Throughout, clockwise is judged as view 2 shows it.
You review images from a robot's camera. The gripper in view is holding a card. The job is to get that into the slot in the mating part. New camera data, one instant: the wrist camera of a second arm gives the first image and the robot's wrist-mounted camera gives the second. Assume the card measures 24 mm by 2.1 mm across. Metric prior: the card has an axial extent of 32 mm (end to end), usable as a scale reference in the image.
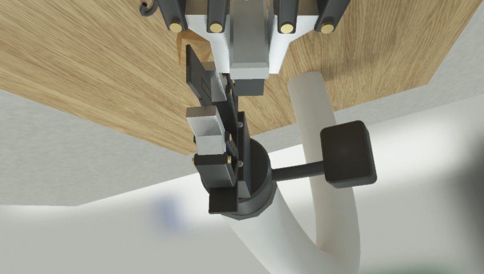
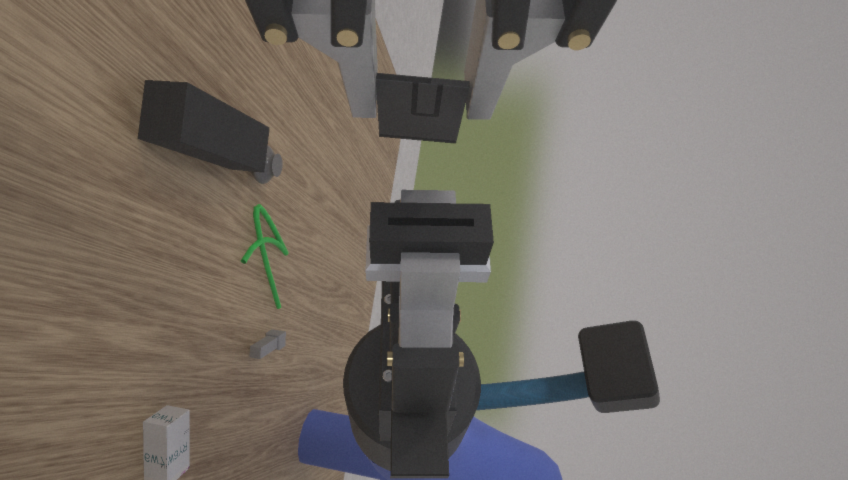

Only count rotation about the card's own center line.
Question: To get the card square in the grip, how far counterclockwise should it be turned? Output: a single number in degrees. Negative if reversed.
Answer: 5
